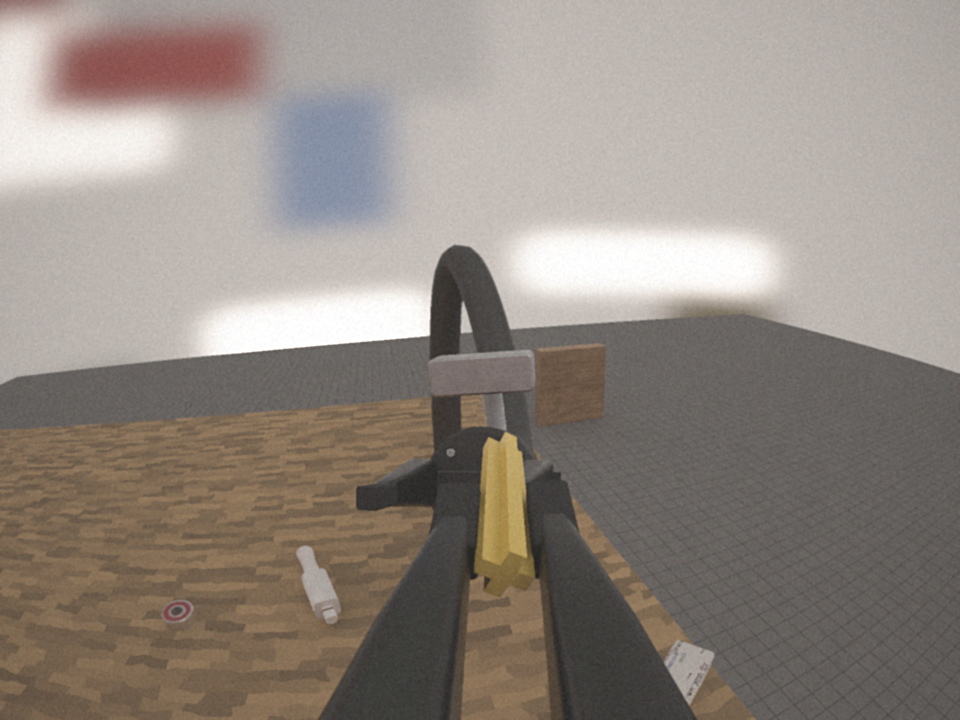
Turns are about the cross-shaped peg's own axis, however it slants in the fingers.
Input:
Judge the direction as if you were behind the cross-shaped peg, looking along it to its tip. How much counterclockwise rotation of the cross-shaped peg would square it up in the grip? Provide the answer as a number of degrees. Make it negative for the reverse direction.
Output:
27
